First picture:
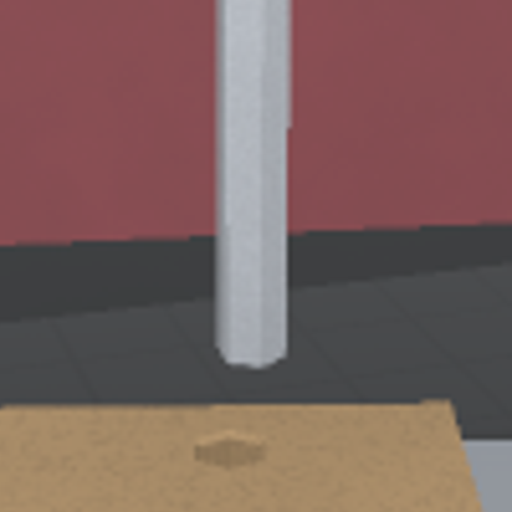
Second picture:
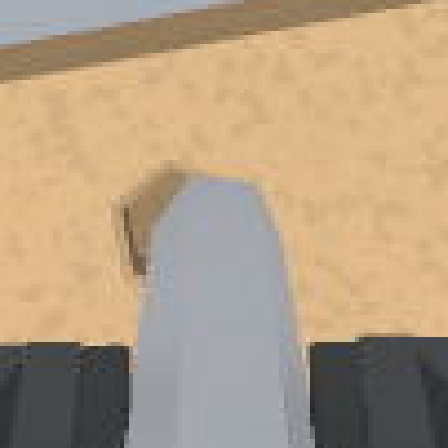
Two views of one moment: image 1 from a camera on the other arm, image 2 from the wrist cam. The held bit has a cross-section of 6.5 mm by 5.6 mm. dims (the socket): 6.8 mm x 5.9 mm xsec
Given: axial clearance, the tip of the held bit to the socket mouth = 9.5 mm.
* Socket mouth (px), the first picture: [230, 449]
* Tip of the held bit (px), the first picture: [252, 356]
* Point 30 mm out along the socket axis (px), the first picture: [229, 150]
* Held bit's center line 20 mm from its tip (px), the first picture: [252, 153]
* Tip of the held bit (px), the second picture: [217, 234]
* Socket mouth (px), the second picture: [181, 233]
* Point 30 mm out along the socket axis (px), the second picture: [175, 325]
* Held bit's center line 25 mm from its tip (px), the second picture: [219, 313]
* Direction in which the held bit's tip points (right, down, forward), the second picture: [0.02, -0.11, 0.99]
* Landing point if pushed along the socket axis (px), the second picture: [217, 210]
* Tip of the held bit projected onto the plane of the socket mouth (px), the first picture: [251, 444]
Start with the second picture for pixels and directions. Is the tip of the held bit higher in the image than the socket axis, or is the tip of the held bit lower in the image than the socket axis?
Higher
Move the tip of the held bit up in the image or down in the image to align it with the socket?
Down
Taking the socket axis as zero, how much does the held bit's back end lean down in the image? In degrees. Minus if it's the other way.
0
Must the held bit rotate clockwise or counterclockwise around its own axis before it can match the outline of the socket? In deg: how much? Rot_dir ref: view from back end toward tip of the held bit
13 degrees clockwise
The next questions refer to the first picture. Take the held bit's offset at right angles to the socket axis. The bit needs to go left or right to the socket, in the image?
Left
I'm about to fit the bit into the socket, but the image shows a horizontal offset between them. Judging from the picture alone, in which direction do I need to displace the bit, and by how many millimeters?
Left, 2 mm.
